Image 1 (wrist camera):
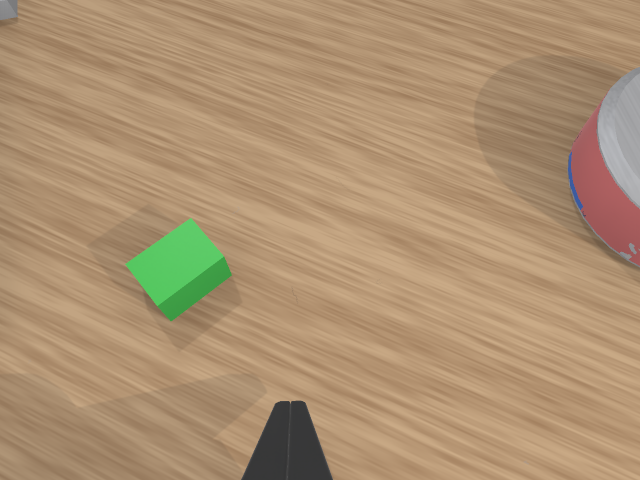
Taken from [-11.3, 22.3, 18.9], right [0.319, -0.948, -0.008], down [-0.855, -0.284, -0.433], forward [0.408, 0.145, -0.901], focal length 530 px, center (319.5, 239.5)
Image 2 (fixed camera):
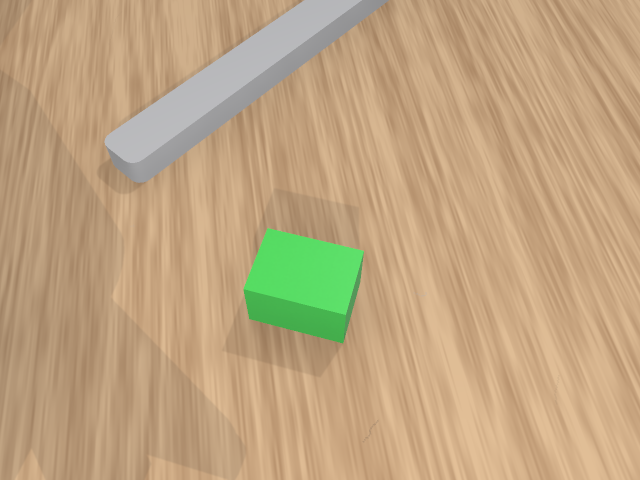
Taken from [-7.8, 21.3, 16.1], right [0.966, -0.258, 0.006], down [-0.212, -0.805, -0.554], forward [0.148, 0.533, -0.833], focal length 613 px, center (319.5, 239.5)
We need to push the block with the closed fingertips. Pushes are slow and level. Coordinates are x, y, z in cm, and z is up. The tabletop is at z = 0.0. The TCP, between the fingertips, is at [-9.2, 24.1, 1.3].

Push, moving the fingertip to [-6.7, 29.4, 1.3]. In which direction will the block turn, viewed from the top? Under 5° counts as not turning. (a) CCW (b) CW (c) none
b

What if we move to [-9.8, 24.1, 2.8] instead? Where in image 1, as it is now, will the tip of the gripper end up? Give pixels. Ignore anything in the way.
[280, 417]
